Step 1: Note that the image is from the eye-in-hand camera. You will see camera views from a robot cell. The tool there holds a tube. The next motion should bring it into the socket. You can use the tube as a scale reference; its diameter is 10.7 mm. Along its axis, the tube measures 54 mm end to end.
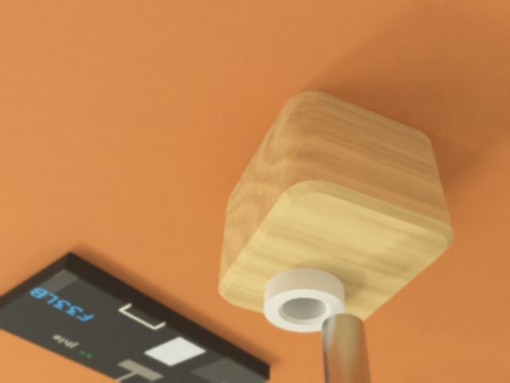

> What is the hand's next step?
Tilt the tube's back end 10° farther from the camera, pivoting on its leading end. Shift the tube 9.6 mm left and 1.3 mm farther from the camera. Then push it straight in.
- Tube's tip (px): [342, 327]
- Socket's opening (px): [304, 311]
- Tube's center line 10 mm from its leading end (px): [345, 361]
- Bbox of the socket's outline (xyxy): [282, 299, 326, 323]
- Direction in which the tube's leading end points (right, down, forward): [0.05, -0.61, 0.79]
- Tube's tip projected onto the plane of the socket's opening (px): [341, 308]
